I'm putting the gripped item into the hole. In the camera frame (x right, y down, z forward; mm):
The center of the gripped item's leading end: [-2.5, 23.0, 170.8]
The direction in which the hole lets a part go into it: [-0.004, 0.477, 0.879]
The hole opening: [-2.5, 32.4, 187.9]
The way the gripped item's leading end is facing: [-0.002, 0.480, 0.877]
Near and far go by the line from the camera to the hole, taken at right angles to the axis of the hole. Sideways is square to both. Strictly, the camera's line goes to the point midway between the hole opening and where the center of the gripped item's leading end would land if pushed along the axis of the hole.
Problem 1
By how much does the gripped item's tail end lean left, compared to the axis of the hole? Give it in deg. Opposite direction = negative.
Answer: 0
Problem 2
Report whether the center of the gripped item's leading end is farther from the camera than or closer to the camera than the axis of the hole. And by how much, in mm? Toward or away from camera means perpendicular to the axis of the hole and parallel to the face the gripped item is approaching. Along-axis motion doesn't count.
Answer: farther, 0.1 mm
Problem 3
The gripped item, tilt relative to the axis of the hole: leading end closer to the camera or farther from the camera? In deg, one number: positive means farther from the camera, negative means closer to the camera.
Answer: 0
